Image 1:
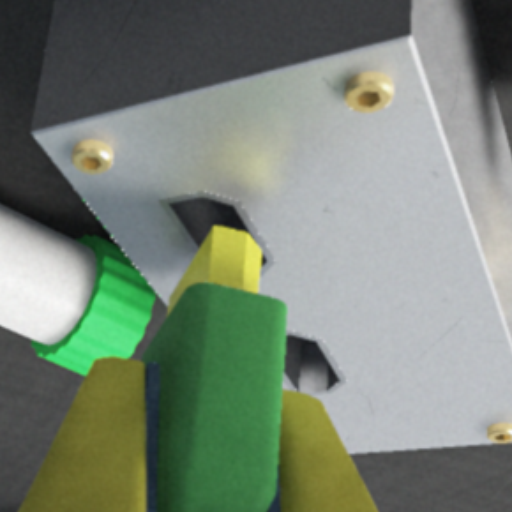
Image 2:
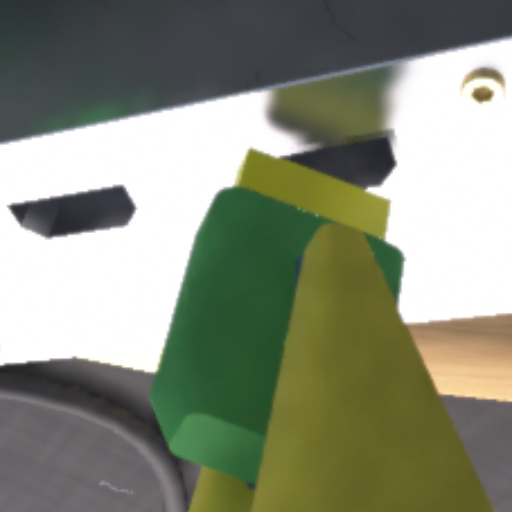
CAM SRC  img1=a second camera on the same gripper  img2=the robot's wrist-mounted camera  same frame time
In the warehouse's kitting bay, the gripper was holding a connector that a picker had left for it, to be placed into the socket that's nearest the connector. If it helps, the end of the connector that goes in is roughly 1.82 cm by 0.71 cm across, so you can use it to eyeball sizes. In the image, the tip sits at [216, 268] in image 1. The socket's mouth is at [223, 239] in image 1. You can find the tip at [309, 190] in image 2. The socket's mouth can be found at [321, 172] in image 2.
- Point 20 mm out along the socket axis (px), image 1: [210, 375]
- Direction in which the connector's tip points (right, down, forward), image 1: [0.15, -0.91, 0.40]
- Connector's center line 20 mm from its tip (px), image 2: [283, 315]
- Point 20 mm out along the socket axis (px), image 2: [296, 294]
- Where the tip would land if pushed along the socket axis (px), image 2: [314, 168]
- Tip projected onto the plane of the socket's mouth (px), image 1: [219, 242]
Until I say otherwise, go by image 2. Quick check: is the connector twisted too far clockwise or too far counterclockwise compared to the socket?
clockwise
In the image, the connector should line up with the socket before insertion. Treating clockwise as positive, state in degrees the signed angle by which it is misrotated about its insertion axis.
+40°
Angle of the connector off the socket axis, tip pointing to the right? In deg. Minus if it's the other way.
0
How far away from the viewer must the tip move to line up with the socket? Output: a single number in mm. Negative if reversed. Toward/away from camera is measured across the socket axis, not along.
0.4
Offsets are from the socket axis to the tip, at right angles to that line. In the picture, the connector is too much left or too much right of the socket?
Too much left
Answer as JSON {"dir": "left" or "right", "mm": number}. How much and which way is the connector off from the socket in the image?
{"dir": "left", "mm": 0.9}
